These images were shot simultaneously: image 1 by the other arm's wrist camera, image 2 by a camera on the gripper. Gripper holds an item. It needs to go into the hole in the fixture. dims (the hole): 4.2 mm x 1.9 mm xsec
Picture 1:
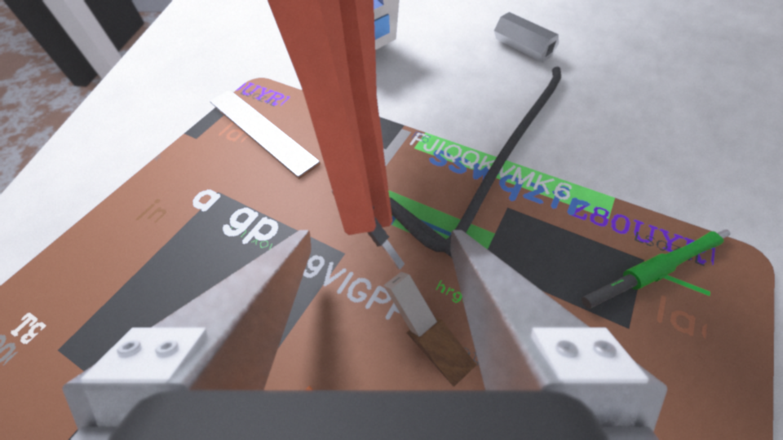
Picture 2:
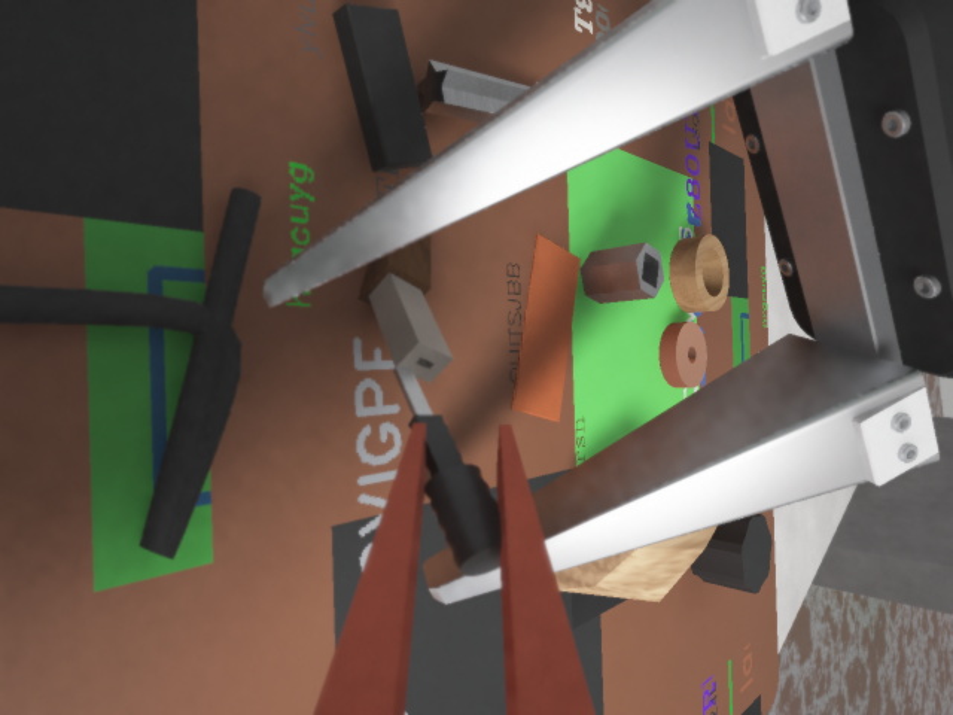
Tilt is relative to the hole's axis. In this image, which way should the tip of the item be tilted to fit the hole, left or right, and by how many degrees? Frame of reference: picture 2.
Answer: Right, 3 degrees
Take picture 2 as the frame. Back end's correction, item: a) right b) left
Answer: b
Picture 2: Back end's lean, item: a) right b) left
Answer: a
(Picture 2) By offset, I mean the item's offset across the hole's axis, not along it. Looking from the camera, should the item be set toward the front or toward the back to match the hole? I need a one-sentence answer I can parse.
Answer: It should be set toward the back.
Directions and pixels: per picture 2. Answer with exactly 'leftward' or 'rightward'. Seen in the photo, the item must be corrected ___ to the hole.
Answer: rightward
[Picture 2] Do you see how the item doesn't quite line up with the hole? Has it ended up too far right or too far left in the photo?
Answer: It's ended up too far left.
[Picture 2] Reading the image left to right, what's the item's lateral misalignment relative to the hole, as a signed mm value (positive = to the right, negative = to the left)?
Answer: -5 mm
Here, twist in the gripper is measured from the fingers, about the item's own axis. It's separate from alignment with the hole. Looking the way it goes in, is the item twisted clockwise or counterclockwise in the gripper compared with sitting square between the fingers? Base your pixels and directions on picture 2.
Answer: It's twisted clockwise in the gripper.
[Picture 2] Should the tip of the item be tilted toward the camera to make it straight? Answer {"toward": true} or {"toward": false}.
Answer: {"toward": false}
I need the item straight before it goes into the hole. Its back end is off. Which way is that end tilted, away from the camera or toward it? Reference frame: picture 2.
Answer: Away from the camera.
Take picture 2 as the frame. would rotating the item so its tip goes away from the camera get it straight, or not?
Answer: yes
